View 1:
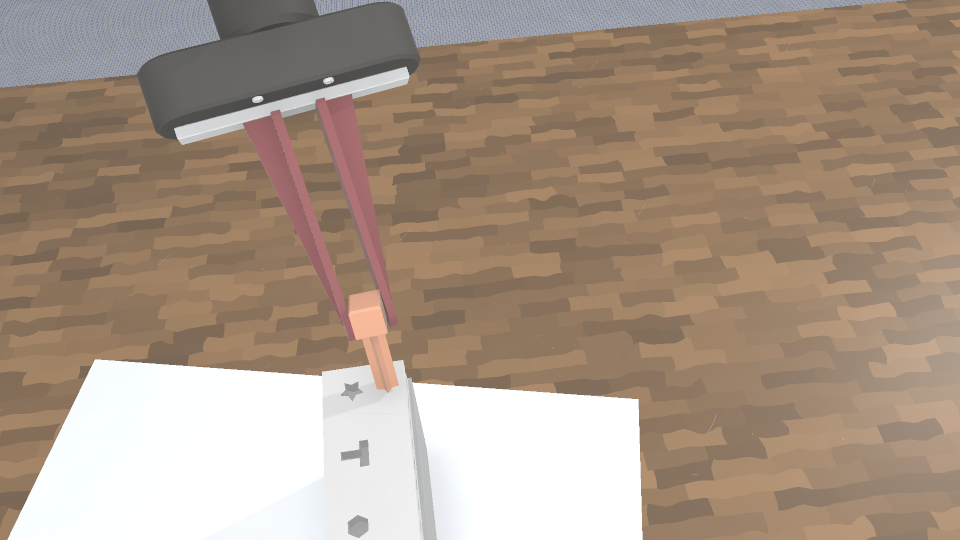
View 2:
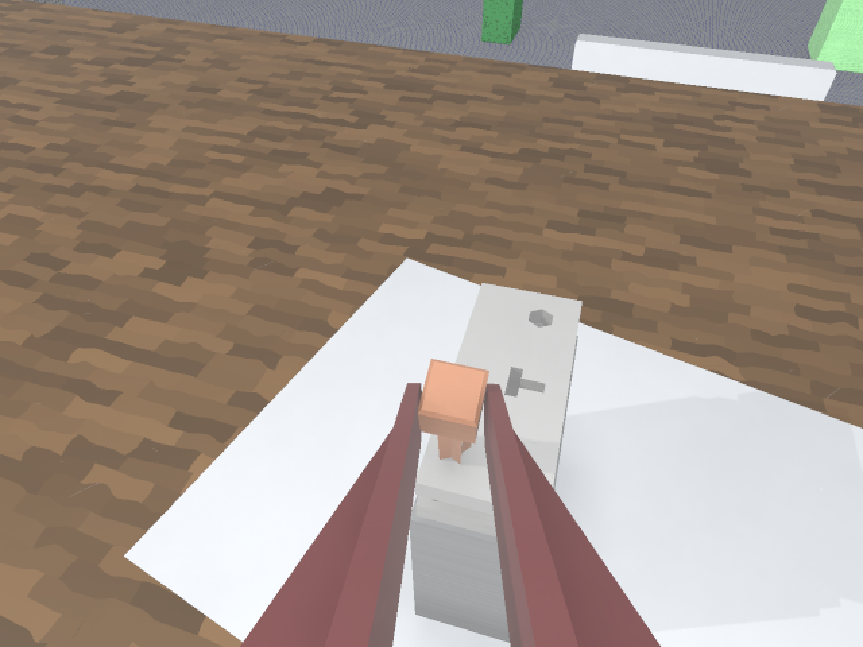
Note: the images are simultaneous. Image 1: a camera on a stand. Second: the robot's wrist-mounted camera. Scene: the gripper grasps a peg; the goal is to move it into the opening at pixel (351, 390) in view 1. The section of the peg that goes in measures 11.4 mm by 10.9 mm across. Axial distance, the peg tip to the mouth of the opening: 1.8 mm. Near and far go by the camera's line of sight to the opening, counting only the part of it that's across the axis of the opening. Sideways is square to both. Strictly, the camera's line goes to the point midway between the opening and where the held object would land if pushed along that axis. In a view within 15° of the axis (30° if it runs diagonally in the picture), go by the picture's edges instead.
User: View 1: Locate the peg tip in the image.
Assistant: (387, 384)

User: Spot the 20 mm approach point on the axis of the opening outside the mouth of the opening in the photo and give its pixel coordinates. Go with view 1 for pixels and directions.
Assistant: (344, 370)

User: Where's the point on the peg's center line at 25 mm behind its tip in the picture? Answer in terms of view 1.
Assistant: (377, 348)

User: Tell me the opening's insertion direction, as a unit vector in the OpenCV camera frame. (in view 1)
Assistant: [0.04, 0.62, 0.79]

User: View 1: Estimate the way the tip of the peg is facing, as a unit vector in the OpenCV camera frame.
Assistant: [0.14, 0.81, 0.57]

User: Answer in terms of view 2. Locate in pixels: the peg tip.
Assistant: (453, 447)

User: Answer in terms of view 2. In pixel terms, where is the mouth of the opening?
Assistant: (508, 466)

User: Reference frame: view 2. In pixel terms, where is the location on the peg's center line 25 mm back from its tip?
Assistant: (453, 425)

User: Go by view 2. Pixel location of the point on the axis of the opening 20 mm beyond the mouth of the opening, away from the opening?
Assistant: (513, 431)

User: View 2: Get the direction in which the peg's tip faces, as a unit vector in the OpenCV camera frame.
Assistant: [0.03, 0.45, 0.89]

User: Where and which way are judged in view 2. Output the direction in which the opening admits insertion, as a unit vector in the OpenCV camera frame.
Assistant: [0.00, 0.70, 0.72]

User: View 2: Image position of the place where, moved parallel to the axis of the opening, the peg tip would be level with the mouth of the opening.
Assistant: (453, 450)

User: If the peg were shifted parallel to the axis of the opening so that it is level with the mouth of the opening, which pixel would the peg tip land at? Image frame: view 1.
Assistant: (388, 386)

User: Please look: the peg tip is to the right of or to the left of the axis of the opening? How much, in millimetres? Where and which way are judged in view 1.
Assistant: 18 mm right

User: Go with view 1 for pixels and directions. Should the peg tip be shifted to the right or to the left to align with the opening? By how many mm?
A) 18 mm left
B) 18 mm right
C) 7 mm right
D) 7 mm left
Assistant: A

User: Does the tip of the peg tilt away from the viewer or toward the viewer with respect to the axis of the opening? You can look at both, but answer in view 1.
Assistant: Toward

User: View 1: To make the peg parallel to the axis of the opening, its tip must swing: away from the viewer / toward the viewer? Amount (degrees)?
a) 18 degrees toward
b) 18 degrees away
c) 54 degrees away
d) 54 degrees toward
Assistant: b

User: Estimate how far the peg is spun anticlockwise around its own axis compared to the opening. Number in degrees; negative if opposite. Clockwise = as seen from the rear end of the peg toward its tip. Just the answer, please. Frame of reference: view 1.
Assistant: 2

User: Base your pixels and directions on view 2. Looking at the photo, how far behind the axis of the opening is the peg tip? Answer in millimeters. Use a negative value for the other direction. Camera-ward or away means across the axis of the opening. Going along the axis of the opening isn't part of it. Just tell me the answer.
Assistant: 3

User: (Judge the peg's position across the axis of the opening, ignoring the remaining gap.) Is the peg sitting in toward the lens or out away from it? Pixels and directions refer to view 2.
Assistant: out
